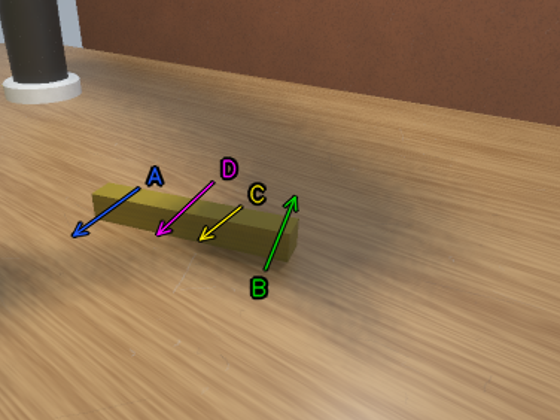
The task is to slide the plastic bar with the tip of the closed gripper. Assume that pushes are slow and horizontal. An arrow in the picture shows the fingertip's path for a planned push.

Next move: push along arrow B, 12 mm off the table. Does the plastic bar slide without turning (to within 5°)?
No.
